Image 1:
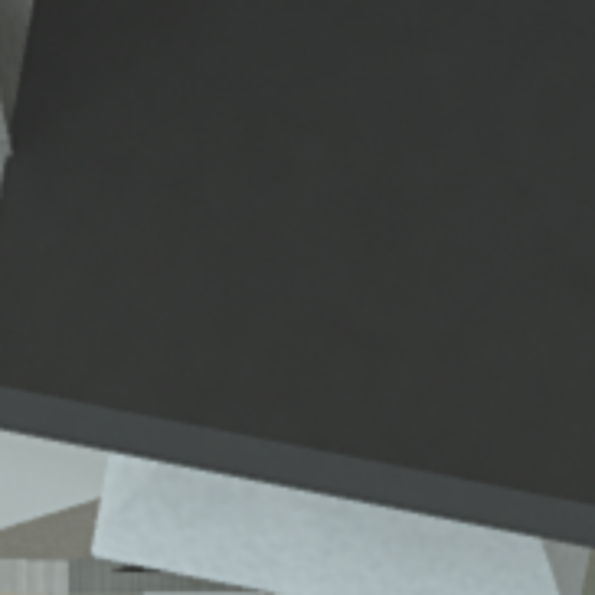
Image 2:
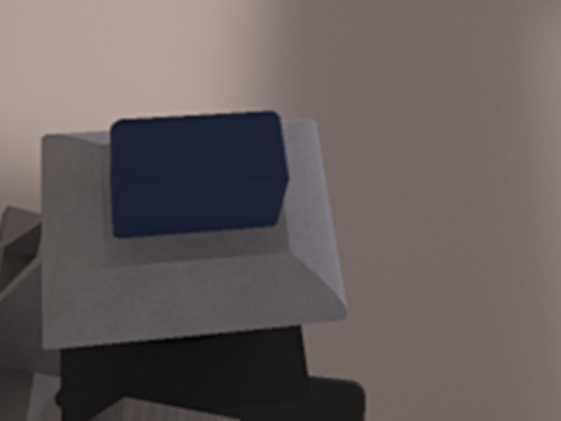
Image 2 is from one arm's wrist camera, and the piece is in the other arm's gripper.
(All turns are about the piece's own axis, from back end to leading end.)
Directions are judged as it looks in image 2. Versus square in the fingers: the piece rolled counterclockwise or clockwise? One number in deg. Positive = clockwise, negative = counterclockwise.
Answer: -11.0
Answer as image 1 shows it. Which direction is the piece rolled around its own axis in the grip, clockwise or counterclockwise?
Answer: clockwise
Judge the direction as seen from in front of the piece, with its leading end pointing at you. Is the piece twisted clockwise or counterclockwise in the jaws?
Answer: counterclockwise
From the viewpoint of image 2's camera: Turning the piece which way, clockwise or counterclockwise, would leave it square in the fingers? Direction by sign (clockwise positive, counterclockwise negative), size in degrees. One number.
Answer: 11.0
